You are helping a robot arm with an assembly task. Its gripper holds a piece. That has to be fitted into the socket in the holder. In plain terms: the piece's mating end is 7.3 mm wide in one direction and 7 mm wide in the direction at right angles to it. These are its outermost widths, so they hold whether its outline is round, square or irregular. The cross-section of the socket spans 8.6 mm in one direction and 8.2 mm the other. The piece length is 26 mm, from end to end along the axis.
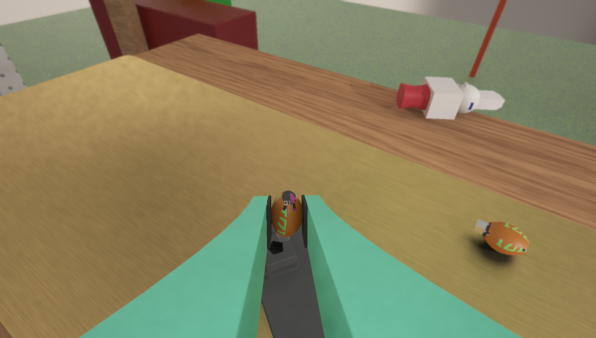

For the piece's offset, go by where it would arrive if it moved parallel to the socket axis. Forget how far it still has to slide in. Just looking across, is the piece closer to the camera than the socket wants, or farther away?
closer
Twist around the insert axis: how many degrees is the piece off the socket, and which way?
17°, clockwise
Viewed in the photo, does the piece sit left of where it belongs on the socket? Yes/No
No
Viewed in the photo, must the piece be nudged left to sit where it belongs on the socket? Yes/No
Yes
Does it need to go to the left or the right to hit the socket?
left
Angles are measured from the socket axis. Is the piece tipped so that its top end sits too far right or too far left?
right
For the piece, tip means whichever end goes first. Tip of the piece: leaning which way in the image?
Left
